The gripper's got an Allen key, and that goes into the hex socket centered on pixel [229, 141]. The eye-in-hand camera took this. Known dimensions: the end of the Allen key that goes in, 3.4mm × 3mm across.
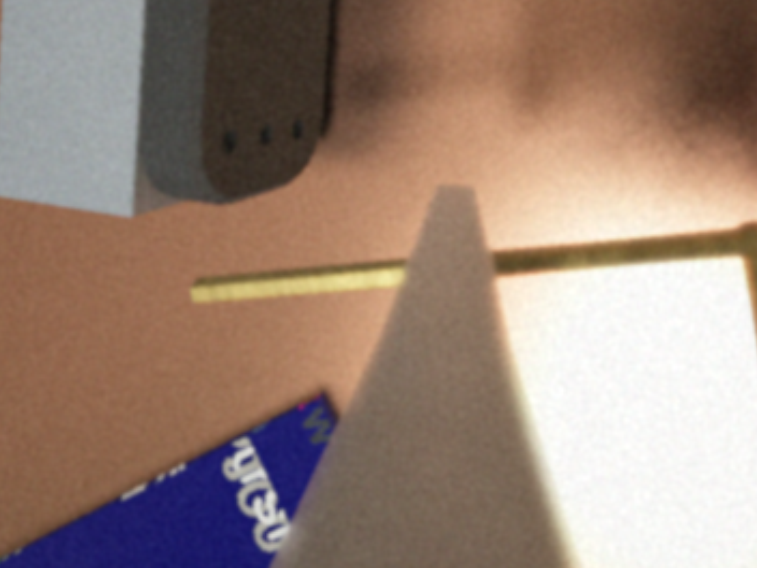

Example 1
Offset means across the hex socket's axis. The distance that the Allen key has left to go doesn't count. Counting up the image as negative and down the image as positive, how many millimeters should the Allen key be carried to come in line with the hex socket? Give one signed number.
-20.2 mm
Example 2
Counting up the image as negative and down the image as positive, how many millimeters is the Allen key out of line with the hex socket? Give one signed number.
+20.2 mm
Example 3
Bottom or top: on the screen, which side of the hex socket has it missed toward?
bottom
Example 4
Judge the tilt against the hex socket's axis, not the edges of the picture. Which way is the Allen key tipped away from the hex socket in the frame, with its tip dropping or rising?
dropping
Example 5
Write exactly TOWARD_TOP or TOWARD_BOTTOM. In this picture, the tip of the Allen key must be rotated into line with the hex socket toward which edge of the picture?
TOWARD_TOP
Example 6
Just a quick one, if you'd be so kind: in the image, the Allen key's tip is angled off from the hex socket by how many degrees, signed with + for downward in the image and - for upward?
+13°
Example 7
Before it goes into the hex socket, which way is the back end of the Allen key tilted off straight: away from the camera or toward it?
The back end is tilted 4° toward the camera.
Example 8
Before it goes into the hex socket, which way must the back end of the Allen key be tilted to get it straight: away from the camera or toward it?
The back end must be tilted 4° away from the camera.
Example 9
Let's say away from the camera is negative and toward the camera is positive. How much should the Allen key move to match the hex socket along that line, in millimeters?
-5.7 mm
